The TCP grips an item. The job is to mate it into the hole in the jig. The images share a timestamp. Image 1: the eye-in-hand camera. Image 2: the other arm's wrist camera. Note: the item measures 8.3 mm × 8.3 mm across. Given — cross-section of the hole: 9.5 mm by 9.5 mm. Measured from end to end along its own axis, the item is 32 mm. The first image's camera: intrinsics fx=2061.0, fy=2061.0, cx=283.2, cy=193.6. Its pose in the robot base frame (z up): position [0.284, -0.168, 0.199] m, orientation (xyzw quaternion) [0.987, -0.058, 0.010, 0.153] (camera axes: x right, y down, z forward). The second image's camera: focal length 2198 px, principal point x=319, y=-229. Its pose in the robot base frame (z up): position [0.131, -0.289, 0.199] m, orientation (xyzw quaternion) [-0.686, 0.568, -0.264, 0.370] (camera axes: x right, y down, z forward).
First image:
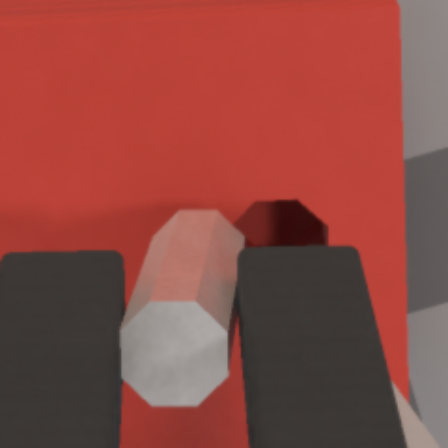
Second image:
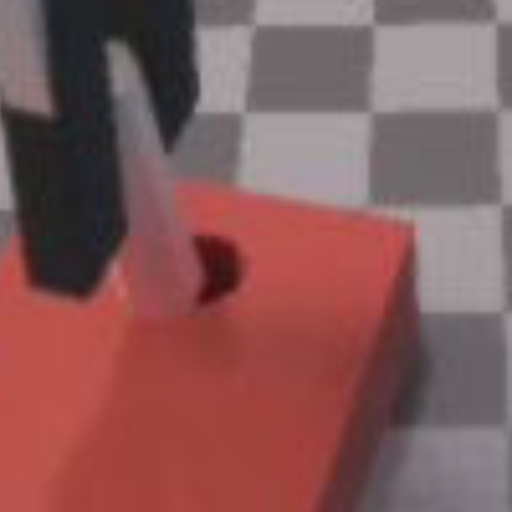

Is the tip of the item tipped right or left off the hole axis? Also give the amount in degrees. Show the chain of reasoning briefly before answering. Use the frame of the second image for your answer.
Tip at x=161, y=286
10 mm back along its center line: x=141, y=223
If it were straight, that would be at x=151, y=220
The difference has a component of 11.1 px left
At about 9.86 px/mm, that's 11.1 / 9.86 = 1.1 mm
Its back end leans asin(1.1 / 10) = 6° that way, so its tip points right
Final answer: Right, 6°

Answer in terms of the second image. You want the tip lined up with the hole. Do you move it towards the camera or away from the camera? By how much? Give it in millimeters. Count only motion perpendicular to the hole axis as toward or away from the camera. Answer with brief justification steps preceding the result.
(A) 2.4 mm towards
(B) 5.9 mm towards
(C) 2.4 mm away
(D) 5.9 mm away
The second image: tip at x=161, y=286, hole at x=202, y=268
The first image: tip at x=198, y=254, hole at x=278, y=248
Let g be the gap along the axis, d the offset away from the second image's camera, and s the offset to the right in the second image
s ≈ -4.5 mm
In the second image it looks -1.2 mm out along the axis: 0.67 g + 0.75 d + 0.01 s = -1.2
In the first image it looks -7.2 mm across the axis (right is positive): 0.93 d + 0.38 s = -7.2
Solving: g = 4.9 mm, d = -5.9 mm
Final answer: D

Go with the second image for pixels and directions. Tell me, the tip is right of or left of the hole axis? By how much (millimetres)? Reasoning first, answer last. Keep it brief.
Tip at x=161, y=286, hole at x=202, y=268
Gap along the axis ≈ 5.0 mm
Pushed straight in, it lands at x=166, y=317
Its miss has a component of 42.4 px left
Scale that way ≈ 9.37 px/mm
Offset = 42.4 / 9.37 = 4.5 mm
Final answer: Left, 4.5 mm
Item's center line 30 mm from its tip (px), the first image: x=175, y=346
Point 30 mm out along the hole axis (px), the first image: x=290, y=371
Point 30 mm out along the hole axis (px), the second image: x=175, y=66
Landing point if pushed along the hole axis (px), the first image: x=198, y=237

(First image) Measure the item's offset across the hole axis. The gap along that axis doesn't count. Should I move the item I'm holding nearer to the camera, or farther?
I should move it farther.

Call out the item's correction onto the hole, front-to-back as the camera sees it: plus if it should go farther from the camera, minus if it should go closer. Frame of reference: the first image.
+1.5 mm
